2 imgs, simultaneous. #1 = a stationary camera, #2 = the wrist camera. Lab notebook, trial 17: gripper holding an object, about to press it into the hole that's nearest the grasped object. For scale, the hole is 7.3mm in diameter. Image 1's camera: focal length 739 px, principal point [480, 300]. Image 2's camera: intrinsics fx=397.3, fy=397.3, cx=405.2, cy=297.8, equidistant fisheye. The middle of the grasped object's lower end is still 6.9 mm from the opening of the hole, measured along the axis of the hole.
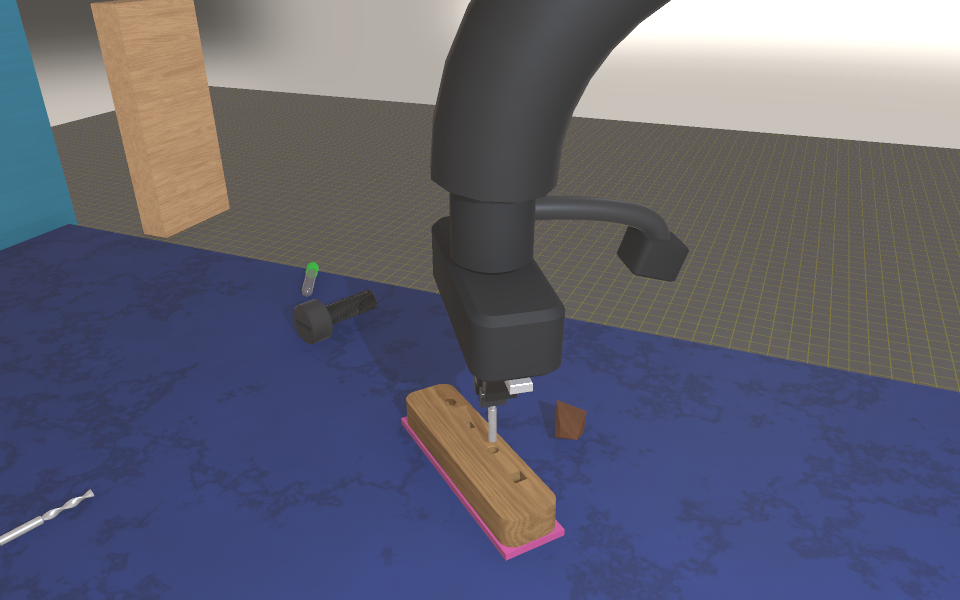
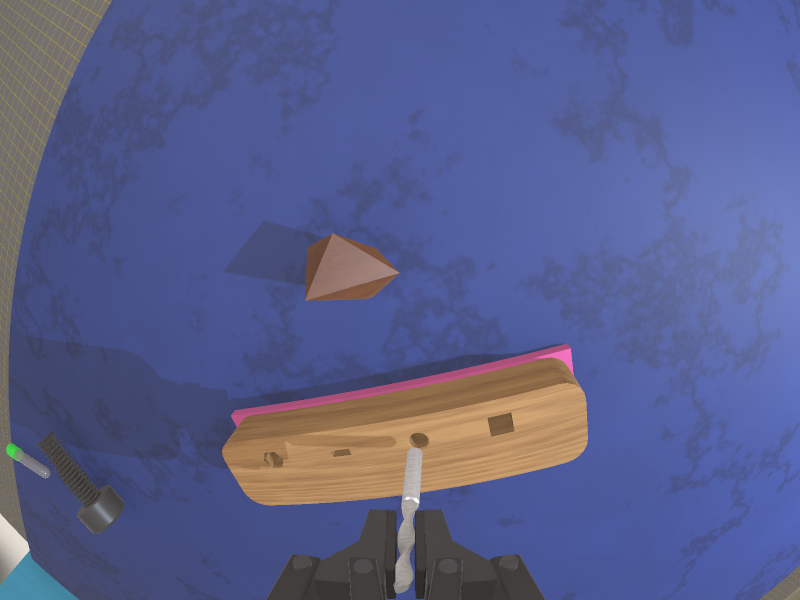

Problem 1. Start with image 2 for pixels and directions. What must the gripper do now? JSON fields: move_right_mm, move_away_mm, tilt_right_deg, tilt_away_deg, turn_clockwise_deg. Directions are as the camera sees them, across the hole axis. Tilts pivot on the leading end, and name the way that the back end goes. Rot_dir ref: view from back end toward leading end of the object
{"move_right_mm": 0.9, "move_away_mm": 0.0, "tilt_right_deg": 0, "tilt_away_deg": 0, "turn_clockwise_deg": 0}
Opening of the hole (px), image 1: [492, 449]
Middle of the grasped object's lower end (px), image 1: [492, 440]
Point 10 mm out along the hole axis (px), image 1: [492, 437]
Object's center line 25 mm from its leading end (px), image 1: [492, 409]
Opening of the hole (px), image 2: [418, 441]
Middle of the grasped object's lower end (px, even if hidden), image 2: [415, 452]
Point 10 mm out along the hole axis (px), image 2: [417, 458]
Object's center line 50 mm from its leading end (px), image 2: [404, 564]
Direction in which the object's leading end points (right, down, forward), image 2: [0.07, -0.30, 0.95]
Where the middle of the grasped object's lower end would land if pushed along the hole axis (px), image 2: [416, 441]
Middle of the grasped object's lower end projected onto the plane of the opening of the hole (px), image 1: [492, 448]
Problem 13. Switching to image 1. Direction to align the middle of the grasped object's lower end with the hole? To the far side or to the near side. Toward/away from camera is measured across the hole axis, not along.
Near side
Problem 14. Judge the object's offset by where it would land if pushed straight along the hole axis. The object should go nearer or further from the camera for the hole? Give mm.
Nearer, 0.9 mm.
